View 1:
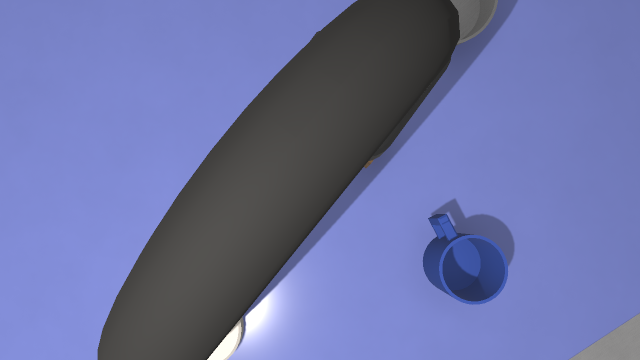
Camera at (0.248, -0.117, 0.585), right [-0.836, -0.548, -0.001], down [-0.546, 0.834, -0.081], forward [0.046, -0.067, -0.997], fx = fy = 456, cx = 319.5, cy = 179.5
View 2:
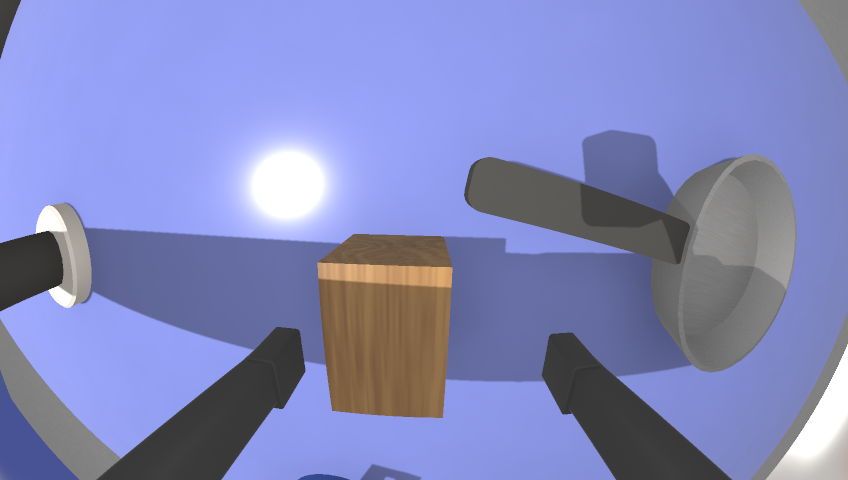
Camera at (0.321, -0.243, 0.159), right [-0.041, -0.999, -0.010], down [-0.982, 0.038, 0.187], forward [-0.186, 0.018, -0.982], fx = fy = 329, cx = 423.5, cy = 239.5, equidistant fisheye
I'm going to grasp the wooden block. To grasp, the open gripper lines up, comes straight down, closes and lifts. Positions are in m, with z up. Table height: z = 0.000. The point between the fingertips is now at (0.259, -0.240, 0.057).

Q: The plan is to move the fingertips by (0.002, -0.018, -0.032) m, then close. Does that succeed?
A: No.

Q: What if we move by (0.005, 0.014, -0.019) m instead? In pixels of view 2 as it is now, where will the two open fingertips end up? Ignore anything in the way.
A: (286, 317) and (499, 324)

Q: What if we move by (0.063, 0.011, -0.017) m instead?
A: (273, 180) and (510, 181)
